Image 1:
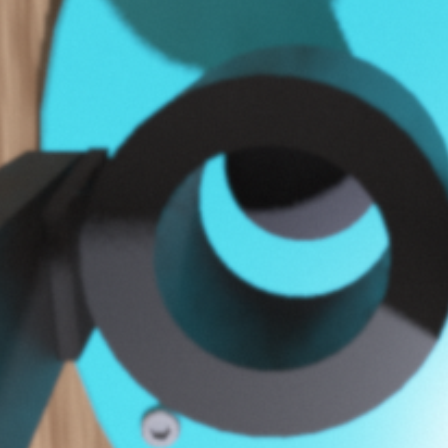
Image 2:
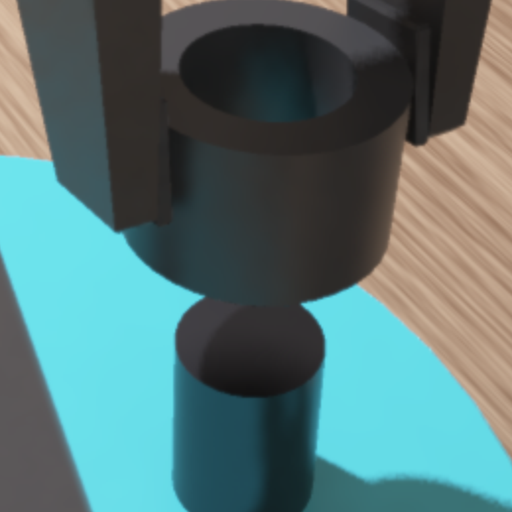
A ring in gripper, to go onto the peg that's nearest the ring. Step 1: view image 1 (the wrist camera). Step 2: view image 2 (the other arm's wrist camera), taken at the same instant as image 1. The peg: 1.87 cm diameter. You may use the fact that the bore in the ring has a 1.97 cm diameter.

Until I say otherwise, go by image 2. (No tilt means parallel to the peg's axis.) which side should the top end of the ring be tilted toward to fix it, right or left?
left
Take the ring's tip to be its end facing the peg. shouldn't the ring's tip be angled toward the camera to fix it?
no
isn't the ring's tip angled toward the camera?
yes
